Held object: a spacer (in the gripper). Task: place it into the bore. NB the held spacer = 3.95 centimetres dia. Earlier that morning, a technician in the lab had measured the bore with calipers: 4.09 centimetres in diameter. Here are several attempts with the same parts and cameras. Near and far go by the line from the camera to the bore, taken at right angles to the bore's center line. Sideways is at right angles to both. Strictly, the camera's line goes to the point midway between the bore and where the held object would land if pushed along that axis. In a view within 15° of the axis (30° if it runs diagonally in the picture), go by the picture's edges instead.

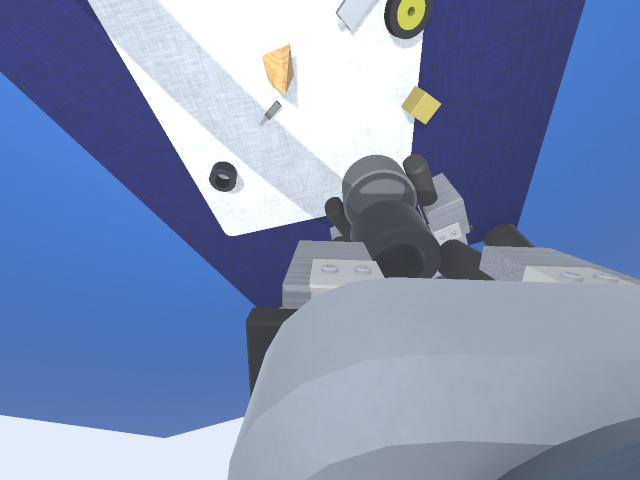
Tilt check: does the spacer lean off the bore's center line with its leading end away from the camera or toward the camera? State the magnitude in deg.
Away, 0.2 degrees
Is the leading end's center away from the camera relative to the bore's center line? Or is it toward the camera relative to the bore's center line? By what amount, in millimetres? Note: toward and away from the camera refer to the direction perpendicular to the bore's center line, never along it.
Away, 6.0 mm
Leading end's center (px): [385, 233]
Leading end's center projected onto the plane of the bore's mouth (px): [379, 214]
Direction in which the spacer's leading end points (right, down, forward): [0.01, -0.55, 0.84]

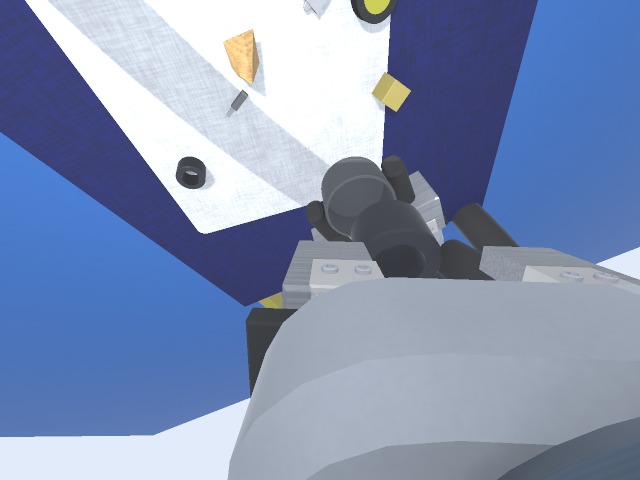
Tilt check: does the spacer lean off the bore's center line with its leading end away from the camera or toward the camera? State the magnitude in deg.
Away, 6.3 degrees
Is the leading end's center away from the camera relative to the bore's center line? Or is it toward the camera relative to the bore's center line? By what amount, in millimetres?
Away, 6.5 mm
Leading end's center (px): [386, 232]
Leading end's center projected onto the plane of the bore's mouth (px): [376, 211]
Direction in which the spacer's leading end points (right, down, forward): [0.03, -0.56, 0.83]

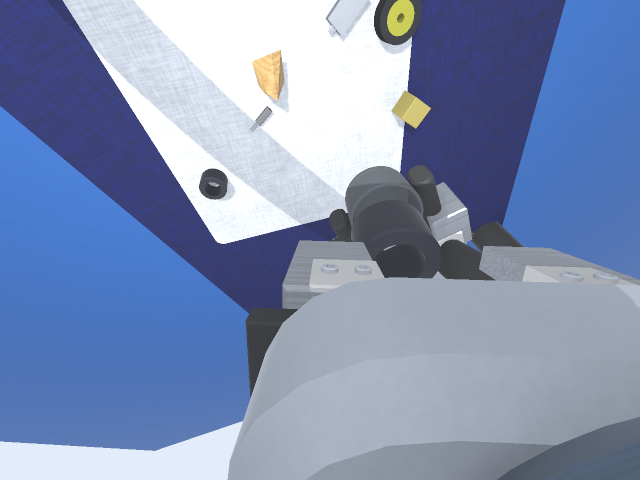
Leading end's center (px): [386, 232]
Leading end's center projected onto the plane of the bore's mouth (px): [380, 218]
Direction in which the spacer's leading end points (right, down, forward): [0.03, -0.56, 0.83]

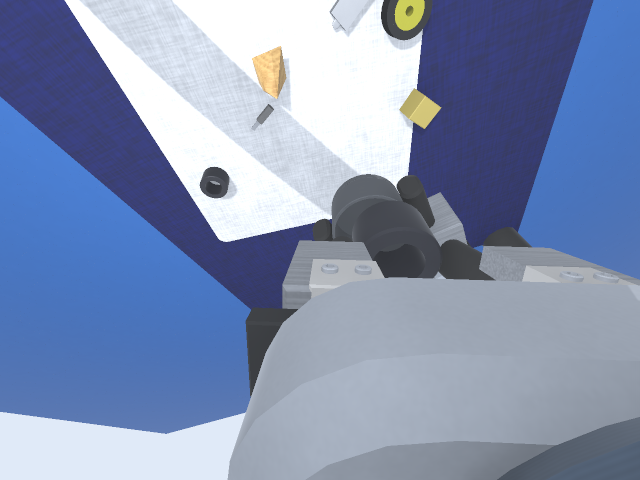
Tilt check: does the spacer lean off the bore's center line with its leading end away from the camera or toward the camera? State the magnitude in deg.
Away, 2.7 degrees
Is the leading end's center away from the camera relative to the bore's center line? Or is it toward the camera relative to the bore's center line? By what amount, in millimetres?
Away, 3.4 mm
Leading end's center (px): [387, 233]
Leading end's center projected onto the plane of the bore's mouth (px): [387, 232]
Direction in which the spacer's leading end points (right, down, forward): [0.06, -0.54, 0.84]
